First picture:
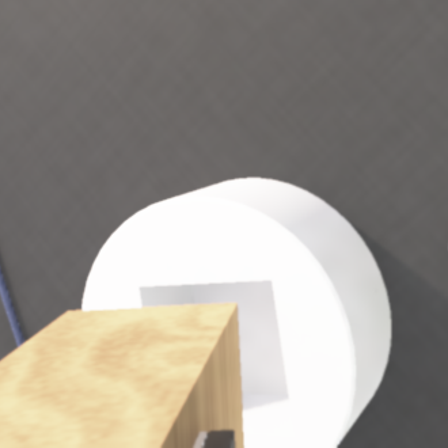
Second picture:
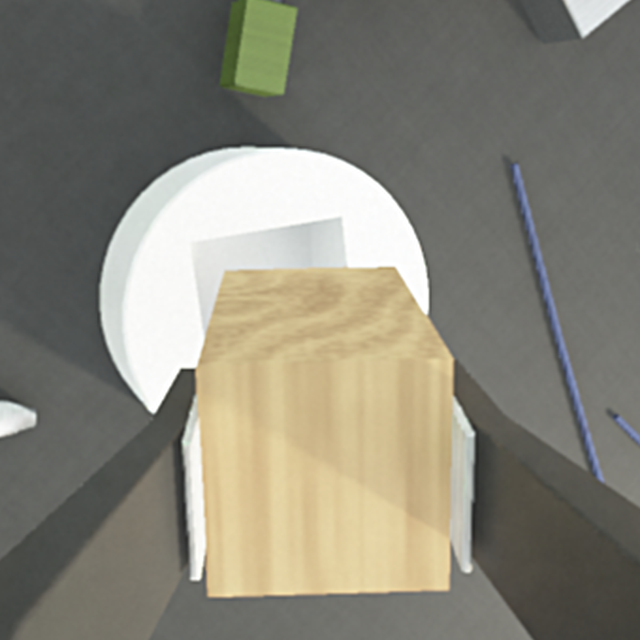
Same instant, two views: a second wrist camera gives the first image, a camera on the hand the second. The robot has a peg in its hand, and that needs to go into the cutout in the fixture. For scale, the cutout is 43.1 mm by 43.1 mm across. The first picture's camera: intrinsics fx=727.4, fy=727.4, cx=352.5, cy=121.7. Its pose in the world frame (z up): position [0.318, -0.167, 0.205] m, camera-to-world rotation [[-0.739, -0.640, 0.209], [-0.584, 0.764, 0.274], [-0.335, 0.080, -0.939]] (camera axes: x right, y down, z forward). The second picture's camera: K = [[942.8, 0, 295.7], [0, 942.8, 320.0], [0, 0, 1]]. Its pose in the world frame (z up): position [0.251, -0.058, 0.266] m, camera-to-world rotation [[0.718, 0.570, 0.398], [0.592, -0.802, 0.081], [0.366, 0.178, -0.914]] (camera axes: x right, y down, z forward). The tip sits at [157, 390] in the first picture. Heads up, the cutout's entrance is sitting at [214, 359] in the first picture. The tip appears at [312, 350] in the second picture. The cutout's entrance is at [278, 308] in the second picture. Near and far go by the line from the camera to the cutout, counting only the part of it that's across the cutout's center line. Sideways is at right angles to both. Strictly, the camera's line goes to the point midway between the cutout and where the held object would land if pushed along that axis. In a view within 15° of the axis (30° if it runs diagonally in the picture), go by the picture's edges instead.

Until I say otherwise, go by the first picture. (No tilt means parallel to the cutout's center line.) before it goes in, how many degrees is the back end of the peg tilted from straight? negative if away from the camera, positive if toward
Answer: +19°
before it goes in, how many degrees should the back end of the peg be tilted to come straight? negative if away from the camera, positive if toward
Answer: -19°
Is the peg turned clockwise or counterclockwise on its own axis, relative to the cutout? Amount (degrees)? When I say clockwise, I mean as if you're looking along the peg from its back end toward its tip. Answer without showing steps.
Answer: 5 degrees clockwise
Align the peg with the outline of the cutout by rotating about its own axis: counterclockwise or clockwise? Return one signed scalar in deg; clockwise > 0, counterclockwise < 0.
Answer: -5
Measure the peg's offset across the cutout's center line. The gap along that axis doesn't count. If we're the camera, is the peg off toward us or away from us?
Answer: toward us
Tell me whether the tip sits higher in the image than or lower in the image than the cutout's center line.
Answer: higher
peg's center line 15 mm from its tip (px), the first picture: [140, 417]
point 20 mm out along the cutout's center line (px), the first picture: [173, 389]
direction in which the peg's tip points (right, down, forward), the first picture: [-0.02, -0.02, 1.00]
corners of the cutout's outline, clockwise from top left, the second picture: [189, 242], [342, 215], [359, 367], [212, 402]
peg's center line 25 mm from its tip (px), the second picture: [315, 383]
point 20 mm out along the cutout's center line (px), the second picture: [306, 321]
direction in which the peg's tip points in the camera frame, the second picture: [-0.01, -0.25, 0.97]
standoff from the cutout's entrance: 30.6 mm
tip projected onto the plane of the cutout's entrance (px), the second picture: [268, 326]
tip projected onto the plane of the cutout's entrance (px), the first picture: [222, 343]
